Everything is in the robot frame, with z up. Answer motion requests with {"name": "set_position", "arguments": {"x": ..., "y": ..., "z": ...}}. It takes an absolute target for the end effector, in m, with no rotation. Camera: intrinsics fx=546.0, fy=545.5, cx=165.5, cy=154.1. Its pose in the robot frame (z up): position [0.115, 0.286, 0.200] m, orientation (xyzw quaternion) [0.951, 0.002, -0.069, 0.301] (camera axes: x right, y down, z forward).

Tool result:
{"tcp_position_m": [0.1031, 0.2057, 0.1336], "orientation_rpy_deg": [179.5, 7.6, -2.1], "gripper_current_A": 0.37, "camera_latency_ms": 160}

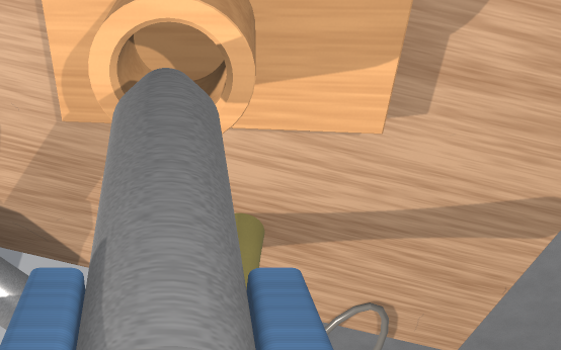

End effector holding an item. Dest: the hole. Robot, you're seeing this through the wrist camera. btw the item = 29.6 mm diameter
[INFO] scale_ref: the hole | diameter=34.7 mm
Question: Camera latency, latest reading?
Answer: 160 ms

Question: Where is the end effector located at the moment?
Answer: [0.1031, 0.2057, 0.1336]

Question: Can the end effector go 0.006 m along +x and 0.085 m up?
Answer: {"name": "set_position", "arguments": {"x": 0.1091, "y": 0.2057, "z": 0.2186}}
